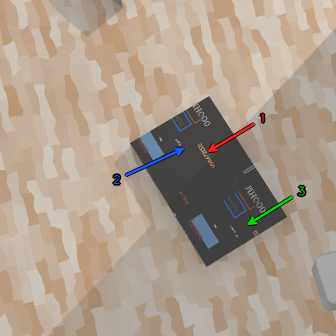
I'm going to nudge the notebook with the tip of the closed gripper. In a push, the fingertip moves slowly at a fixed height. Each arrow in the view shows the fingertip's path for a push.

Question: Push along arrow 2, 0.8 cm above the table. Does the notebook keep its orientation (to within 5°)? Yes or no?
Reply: No
